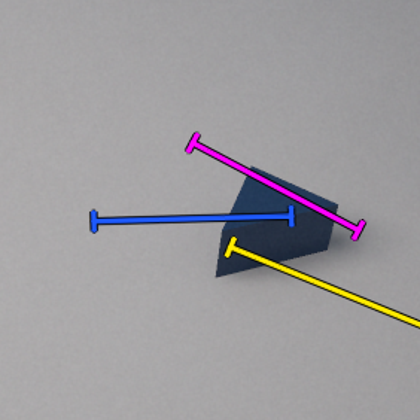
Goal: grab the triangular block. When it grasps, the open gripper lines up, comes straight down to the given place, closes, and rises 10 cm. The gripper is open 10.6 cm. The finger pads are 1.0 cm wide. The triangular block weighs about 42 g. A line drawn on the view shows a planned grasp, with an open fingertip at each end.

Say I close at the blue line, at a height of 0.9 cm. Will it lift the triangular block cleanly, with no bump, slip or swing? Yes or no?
No
